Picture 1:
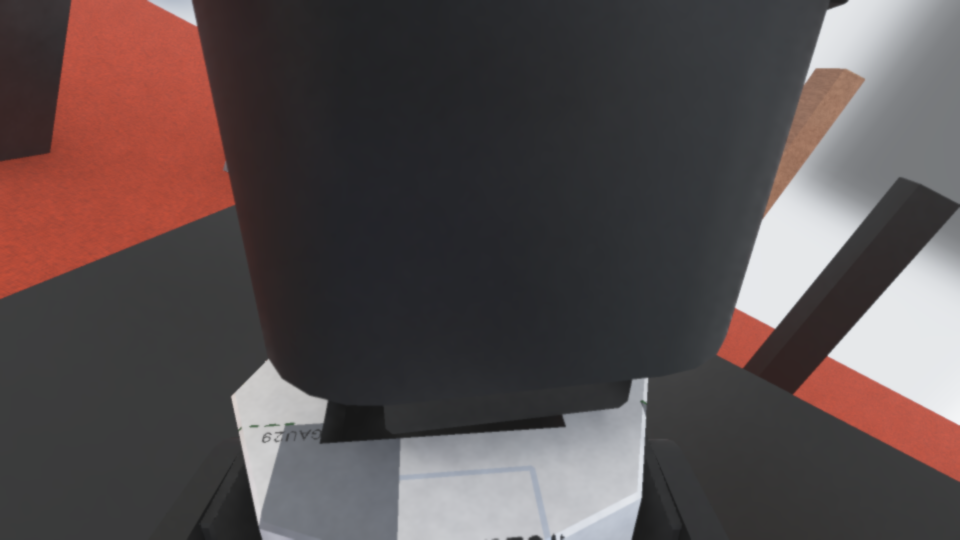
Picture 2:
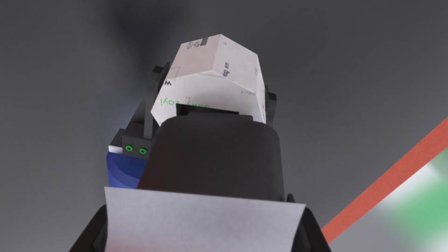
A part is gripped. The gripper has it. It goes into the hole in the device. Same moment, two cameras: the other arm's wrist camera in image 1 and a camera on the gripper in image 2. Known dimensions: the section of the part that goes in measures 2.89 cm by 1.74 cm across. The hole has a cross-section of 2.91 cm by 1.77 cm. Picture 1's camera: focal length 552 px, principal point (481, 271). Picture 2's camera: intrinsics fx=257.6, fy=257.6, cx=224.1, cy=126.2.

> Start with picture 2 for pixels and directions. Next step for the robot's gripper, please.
Twist the part 4.4° clockwise, as seen from its back end. Move the part 7 mm to the left. Then guide it straight in.
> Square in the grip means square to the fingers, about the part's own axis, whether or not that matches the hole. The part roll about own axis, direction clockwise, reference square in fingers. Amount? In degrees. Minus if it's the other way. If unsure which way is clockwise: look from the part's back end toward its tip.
+0.3
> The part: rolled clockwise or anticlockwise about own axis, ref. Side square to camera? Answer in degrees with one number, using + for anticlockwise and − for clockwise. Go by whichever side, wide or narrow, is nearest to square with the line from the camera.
+4.7
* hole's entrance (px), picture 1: (442, 384)
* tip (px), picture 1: (495, 374)
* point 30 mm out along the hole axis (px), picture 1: (436, 166)
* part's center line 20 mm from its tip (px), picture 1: (502, 238)
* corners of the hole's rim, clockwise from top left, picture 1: (337, 348), (538, 338), (566, 427), (319, 443)
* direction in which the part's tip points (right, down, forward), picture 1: [-0.03, 0.86, 0.50]
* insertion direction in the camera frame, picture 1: [-0.01, 0.86, 0.50]
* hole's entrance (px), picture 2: (206, 121)
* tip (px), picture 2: (220, 126)
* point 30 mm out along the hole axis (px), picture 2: (195, 173)
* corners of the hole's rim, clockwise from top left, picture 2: (175, 103), (239, 111), (234, 138), (176, 130)
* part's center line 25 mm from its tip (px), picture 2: (215, 169)
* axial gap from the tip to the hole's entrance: 1 mm
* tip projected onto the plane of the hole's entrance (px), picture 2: (221, 124)
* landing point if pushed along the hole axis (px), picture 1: (495, 383)
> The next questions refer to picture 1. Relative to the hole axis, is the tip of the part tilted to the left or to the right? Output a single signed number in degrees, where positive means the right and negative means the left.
-0.7
